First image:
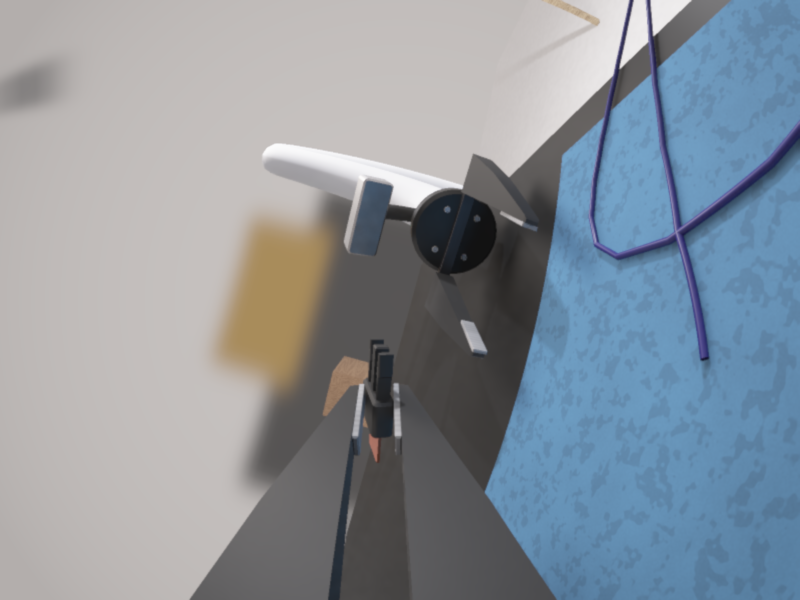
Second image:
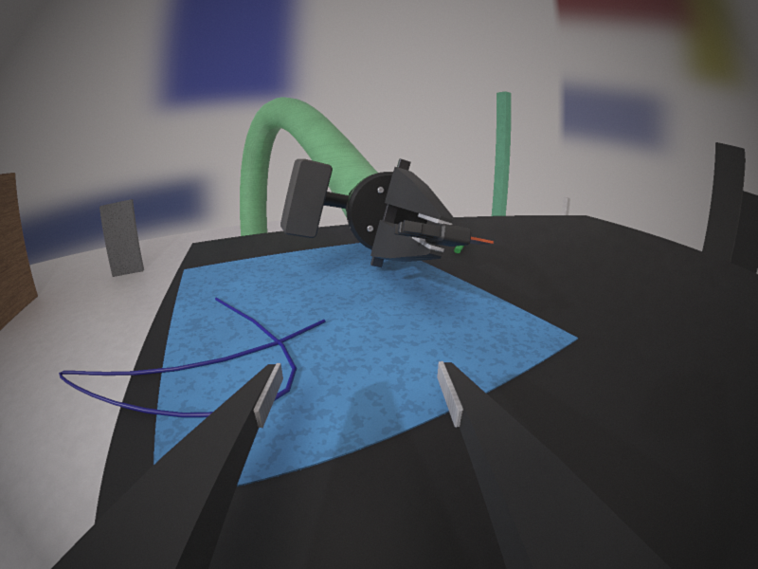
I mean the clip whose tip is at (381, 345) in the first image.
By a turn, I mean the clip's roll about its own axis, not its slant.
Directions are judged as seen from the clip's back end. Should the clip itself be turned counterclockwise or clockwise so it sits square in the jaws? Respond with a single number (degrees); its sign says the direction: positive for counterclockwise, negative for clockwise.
14
